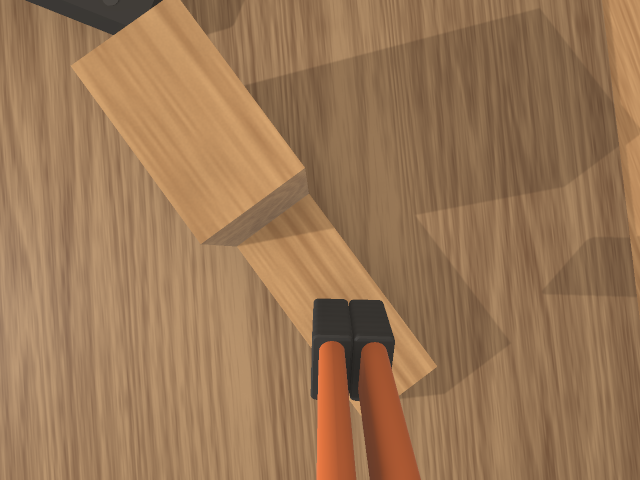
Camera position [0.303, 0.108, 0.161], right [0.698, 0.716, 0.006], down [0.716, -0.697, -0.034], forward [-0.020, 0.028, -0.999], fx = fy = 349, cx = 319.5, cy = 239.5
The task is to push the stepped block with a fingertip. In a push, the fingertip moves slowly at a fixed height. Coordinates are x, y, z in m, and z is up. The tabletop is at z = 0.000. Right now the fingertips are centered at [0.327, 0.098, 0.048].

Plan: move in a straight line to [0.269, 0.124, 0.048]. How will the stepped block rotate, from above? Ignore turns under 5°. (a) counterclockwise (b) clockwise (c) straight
a

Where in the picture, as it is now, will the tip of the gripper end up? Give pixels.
[279, 145]

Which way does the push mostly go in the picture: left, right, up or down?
up

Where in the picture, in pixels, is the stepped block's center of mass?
[253, 195]

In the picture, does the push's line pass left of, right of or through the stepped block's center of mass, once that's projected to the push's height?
Right of it
